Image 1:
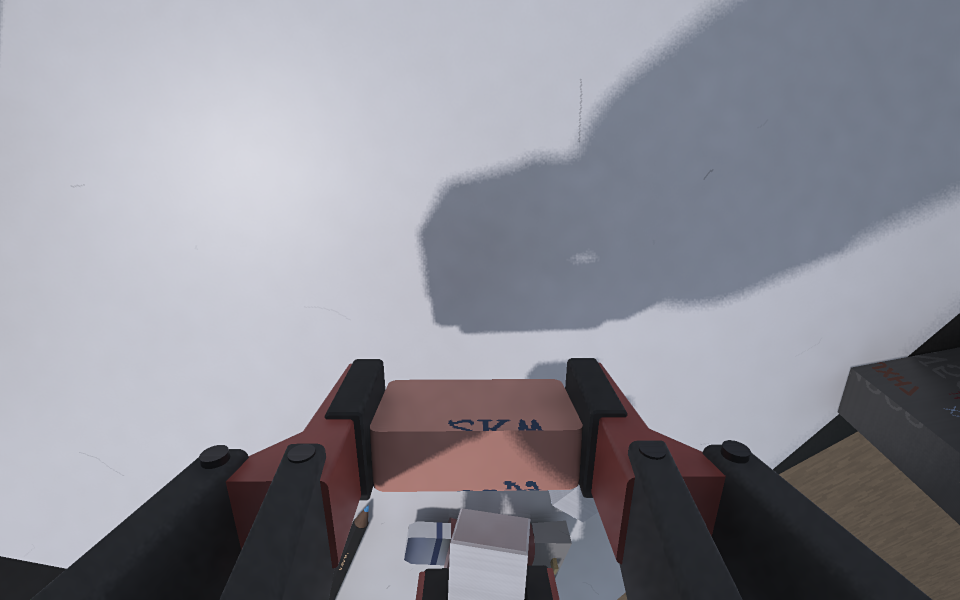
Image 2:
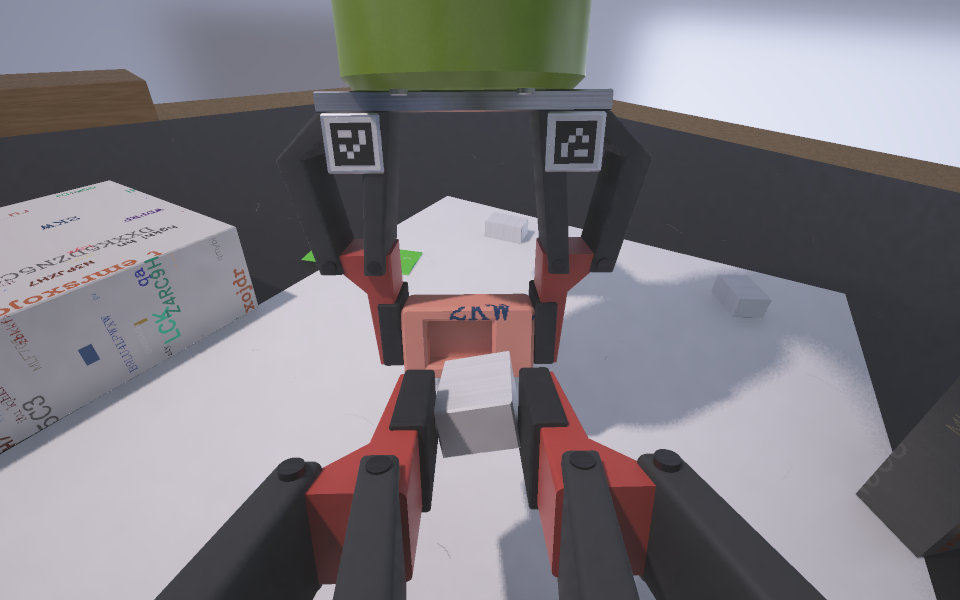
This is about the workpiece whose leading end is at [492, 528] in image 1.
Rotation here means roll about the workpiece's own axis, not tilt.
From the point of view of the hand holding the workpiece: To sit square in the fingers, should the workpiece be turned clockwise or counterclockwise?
Clockwise
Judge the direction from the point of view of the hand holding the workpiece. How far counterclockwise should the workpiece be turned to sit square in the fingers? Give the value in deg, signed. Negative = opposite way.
-10
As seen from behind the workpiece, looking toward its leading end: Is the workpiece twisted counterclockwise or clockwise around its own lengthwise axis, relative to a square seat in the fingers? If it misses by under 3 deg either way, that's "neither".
Counterclockwise
